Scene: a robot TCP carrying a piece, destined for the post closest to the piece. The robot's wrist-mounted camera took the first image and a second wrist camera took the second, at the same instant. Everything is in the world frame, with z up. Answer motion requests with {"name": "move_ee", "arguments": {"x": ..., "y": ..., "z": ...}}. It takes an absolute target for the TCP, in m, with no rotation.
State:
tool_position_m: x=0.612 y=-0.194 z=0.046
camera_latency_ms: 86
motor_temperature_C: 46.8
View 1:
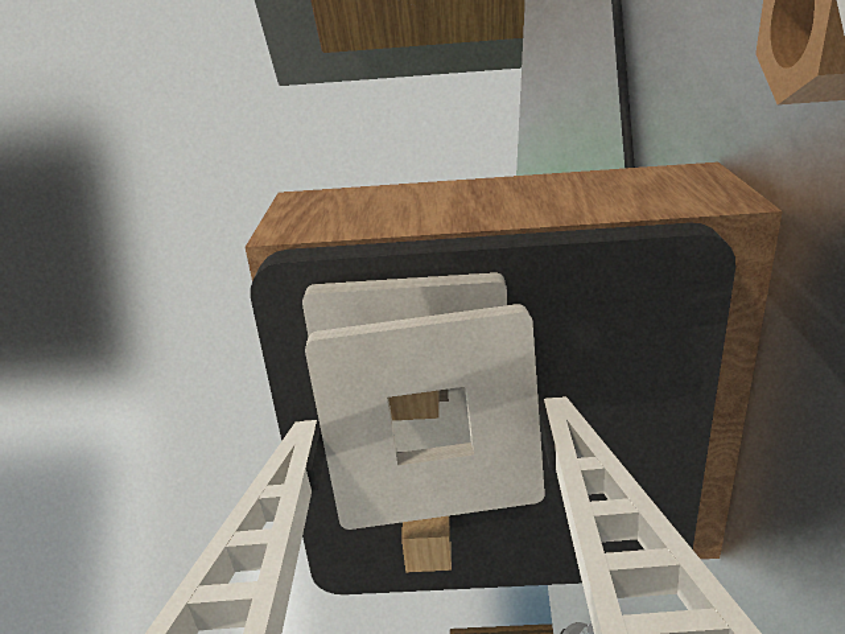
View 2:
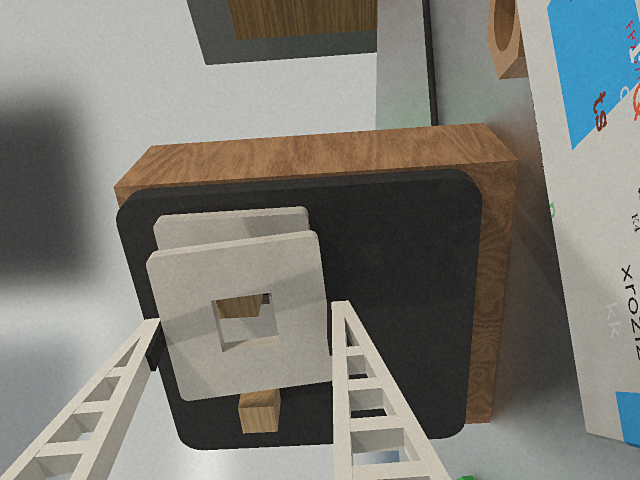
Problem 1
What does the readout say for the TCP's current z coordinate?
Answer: 0.046
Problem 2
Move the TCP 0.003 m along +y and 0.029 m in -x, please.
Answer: {"name": "move_ee", "arguments": {"x": 0.583, "y": -0.191, "z": 0.046}}
